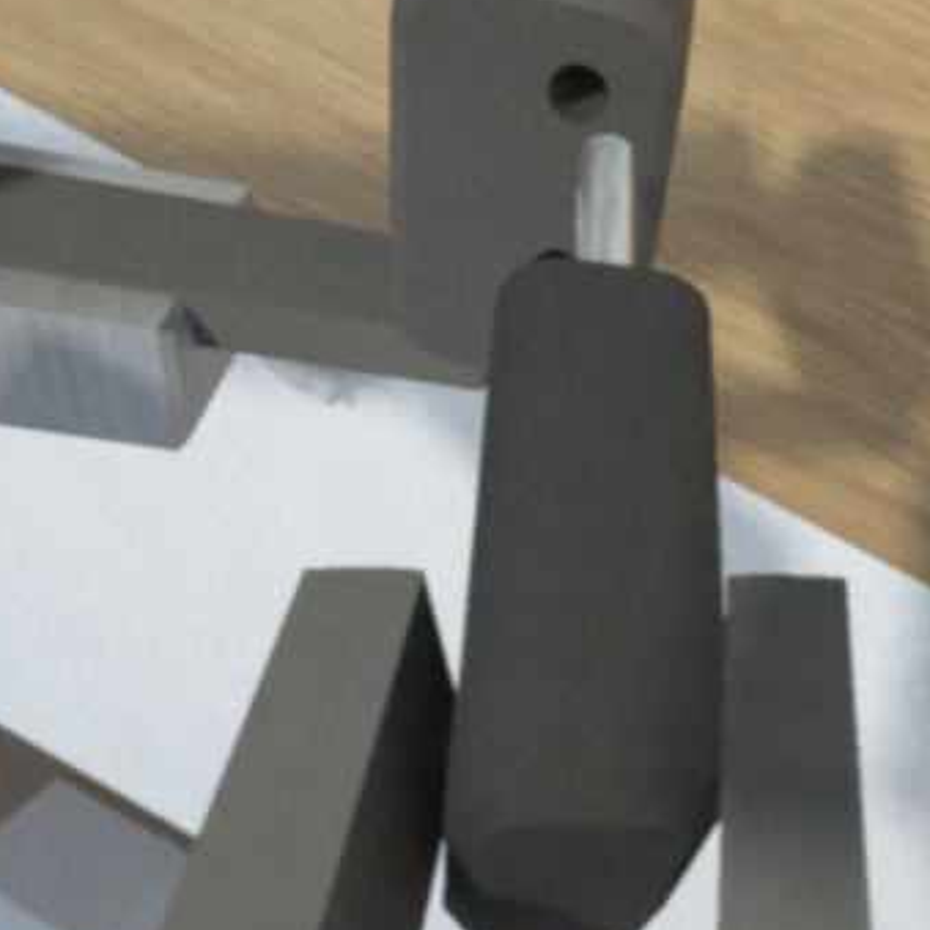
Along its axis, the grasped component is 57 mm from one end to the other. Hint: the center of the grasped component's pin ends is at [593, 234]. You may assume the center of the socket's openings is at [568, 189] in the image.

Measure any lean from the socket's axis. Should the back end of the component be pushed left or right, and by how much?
Left, 7°
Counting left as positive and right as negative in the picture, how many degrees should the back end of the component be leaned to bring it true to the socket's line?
7°
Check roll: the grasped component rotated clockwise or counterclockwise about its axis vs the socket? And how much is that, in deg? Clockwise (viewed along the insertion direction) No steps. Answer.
clockwise, 1°
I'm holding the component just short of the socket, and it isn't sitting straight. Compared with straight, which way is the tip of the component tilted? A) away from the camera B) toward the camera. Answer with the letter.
B
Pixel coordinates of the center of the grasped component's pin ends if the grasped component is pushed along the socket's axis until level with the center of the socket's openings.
[601, 196]
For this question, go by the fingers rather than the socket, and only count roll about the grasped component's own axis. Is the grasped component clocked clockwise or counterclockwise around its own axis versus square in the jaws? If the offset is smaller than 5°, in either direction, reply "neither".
clockwise
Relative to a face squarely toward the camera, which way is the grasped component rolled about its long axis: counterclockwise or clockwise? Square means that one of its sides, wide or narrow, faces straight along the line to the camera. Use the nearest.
clockwise
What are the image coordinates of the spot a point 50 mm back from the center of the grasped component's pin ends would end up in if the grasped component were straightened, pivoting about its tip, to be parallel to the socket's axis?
[497, 698]
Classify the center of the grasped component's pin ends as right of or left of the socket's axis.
right
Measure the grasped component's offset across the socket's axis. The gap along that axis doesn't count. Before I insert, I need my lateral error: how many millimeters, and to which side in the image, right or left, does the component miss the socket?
3.1 mm, right
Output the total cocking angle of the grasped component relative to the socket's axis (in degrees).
13°
